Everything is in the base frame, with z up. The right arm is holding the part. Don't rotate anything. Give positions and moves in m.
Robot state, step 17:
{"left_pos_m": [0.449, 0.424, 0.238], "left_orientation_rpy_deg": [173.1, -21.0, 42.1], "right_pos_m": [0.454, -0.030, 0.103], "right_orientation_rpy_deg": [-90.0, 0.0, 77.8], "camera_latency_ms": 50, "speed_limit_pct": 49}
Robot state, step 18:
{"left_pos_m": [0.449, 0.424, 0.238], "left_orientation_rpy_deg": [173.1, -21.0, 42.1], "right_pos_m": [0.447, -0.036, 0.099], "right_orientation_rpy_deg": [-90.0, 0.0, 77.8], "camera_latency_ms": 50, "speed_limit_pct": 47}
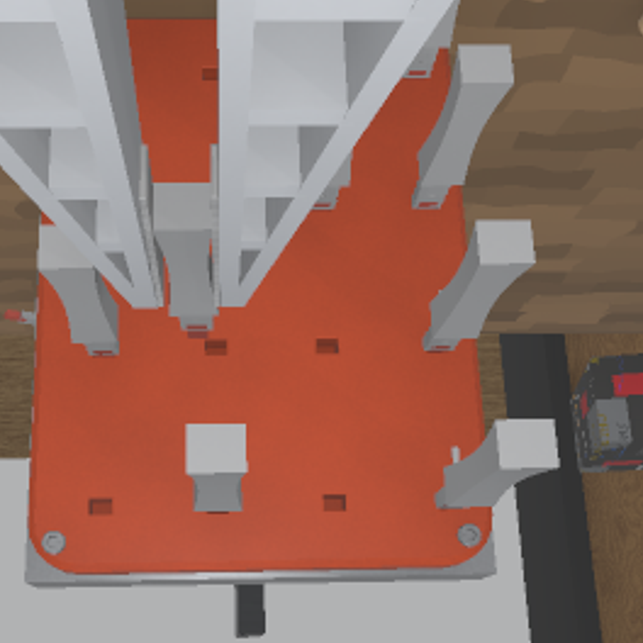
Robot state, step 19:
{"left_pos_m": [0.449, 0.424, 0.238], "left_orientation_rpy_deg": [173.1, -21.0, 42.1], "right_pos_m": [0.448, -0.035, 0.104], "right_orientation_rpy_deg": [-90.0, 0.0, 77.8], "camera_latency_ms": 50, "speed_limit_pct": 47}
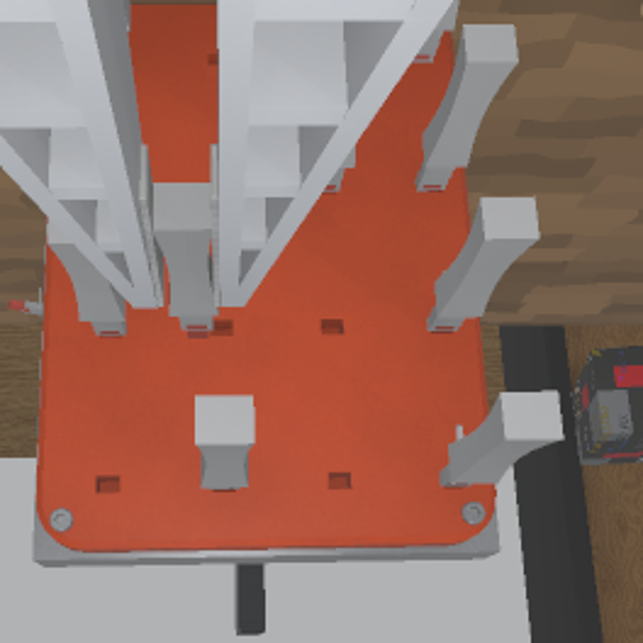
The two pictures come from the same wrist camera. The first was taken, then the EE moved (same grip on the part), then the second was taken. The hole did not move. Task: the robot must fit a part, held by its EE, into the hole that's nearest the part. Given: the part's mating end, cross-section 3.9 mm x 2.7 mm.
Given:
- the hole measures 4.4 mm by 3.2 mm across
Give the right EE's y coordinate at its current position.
-0.035 m

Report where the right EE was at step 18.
[0.447, -0.036, 0.099]
